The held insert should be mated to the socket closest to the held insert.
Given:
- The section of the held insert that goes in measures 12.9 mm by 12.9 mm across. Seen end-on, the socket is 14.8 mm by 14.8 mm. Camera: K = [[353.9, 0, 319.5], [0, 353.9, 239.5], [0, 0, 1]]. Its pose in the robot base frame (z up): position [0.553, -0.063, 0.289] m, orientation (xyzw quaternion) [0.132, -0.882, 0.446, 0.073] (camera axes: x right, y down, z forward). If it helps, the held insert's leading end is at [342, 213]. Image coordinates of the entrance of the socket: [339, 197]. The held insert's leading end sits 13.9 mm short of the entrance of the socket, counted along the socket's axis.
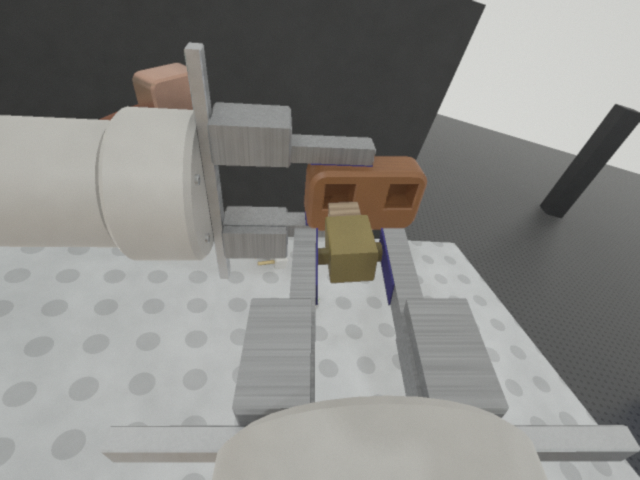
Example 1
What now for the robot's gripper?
Swing the held insert's tail end 3° right, pivoting on its tip. Roll it 5° clockwise, as seen from its tail end. Shift the held insert 0.7 mm right and 1.7 mm away from the camera. Then slide it straight in.

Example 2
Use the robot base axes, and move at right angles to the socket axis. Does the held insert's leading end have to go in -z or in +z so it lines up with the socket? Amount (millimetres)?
1.2 mm -z

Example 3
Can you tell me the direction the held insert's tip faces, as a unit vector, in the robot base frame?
[0.28, -0.96, 0.07]

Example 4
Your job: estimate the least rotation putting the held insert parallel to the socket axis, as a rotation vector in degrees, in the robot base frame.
[0, 0, 3]

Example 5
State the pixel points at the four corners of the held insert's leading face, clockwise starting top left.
[329, 203], [356, 201], [354, 222], [328, 224]

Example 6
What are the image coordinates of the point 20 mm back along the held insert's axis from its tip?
[348, 243]

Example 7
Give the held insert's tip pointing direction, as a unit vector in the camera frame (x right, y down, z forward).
[-0.08, -0.68, 0.73]

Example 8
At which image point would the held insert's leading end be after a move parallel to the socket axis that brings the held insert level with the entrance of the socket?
[337, 195]

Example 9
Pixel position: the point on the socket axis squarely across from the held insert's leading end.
[344, 215]

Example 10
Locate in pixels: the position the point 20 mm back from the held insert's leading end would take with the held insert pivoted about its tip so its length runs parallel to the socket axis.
[350, 243]

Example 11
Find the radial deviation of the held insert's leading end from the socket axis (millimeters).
1.9
